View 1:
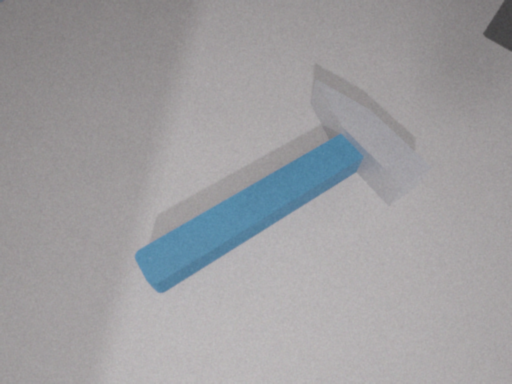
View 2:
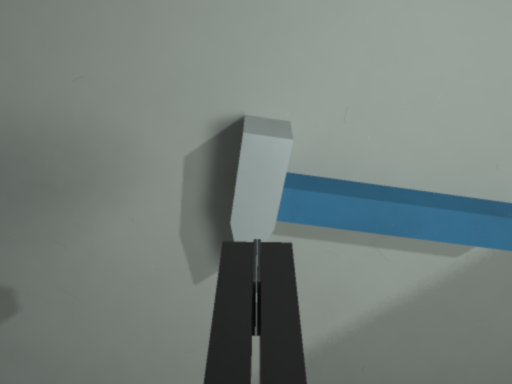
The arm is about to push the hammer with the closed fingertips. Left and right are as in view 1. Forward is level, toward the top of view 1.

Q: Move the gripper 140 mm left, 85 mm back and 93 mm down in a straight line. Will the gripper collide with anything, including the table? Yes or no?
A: No
